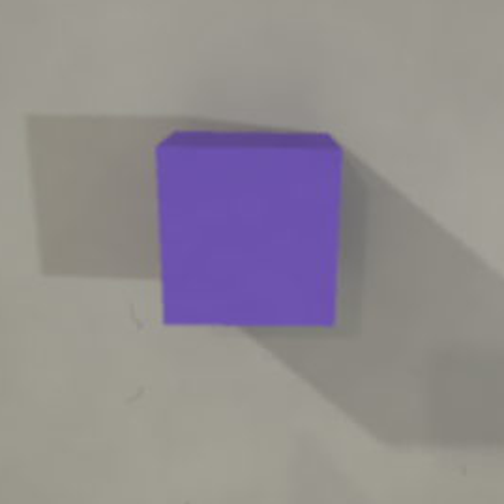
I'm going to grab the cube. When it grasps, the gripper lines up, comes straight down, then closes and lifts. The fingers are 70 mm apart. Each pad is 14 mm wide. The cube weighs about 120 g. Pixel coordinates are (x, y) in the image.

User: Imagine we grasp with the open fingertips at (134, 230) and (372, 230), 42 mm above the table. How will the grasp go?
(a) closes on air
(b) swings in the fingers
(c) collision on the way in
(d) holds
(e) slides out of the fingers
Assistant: d
